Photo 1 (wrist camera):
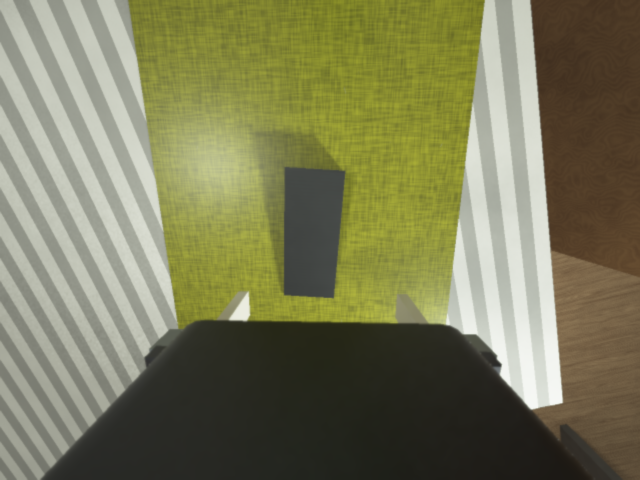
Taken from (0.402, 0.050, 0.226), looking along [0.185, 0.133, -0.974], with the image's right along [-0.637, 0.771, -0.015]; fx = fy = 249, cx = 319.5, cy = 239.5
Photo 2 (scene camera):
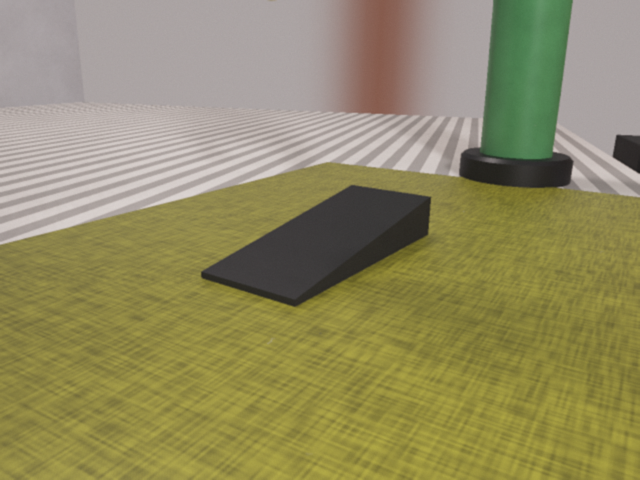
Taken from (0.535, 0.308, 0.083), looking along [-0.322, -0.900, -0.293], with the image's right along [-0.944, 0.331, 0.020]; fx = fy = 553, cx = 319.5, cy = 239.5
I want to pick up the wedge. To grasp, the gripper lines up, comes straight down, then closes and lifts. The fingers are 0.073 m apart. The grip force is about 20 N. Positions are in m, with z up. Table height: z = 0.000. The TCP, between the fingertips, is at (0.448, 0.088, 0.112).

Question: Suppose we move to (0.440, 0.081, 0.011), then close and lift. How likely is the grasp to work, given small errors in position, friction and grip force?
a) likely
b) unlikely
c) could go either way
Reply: c

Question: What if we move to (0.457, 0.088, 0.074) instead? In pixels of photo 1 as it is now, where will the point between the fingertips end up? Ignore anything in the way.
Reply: (313, 286)

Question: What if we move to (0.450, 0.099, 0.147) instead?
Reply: (341, 370)

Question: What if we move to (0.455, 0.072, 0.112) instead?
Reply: (288, 294)

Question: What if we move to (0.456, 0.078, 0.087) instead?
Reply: (301, 283)

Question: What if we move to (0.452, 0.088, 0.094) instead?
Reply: (317, 293)

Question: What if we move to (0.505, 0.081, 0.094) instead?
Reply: (254, 348)

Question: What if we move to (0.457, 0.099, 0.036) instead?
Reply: (326, 274)

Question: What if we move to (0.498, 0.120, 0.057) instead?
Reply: (313, 340)
